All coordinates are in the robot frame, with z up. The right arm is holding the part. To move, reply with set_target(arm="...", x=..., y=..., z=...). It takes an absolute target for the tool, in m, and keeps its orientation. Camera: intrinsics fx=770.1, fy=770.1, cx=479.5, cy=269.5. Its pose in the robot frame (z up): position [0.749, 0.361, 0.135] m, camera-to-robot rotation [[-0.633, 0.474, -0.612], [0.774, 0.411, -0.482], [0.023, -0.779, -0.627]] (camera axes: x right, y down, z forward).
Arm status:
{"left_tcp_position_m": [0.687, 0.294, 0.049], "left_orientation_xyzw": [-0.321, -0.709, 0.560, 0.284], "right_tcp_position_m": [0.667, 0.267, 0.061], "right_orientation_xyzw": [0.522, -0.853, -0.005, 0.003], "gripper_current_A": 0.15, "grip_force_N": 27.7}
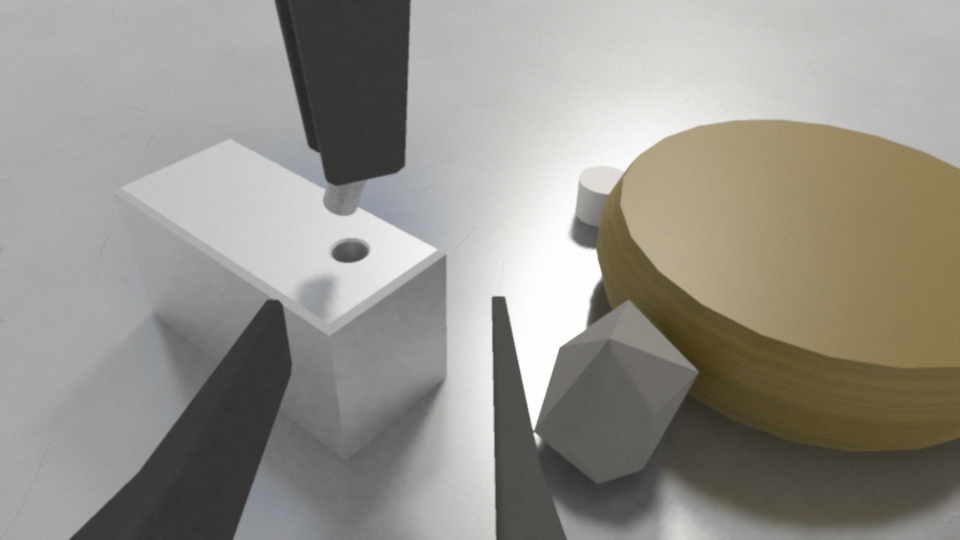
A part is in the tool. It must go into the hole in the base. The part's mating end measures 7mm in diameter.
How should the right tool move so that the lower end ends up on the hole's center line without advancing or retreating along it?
set_target(arm="right", x=0.667, y=0.268, z=0.061)

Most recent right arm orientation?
[0.522, -0.853, -0.005, 0.003]
